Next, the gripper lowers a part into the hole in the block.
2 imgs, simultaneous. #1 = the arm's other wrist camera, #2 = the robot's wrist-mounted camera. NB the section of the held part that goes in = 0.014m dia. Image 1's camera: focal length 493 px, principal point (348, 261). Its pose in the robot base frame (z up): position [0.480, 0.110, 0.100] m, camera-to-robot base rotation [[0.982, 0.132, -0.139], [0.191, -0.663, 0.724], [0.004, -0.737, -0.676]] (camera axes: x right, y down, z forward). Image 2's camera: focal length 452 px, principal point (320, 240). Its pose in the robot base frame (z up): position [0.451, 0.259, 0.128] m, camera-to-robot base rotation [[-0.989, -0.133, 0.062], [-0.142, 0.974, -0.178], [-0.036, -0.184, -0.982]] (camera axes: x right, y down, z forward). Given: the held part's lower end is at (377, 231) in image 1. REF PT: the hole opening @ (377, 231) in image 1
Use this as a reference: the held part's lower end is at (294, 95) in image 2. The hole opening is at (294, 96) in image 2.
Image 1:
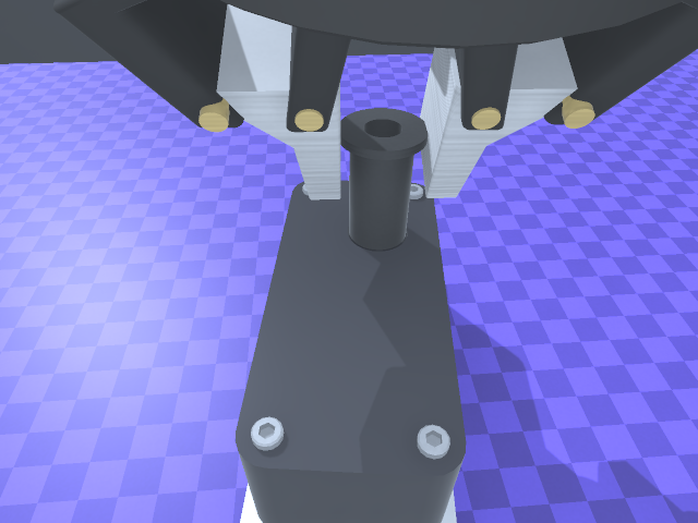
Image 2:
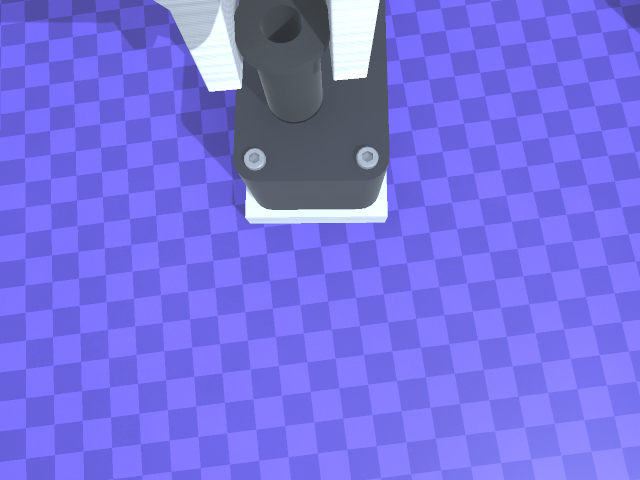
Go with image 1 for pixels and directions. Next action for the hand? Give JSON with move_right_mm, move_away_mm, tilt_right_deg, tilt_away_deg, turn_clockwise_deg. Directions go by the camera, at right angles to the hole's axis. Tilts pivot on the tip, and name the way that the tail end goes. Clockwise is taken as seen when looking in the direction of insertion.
{"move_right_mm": 0.0, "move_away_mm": 0.0, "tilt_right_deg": 0, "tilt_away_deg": 0, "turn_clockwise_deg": 0}

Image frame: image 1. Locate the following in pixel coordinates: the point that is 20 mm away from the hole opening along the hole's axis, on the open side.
(381, 160)

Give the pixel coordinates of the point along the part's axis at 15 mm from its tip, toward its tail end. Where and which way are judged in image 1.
(380, 179)

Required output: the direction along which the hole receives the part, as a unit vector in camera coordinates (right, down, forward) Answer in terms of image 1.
[0.00, 0.74, 0.68]

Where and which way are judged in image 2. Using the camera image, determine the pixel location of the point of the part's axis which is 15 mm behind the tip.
(288, 61)

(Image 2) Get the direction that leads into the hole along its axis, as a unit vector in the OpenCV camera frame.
[0.04, 0.18, 0.98]

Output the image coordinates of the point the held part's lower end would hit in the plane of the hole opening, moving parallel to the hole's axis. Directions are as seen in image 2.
(294, 96)

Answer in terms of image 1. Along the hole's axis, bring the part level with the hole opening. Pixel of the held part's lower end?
(377, 231)

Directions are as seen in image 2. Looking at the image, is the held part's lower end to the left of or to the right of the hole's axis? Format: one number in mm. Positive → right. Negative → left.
0.0
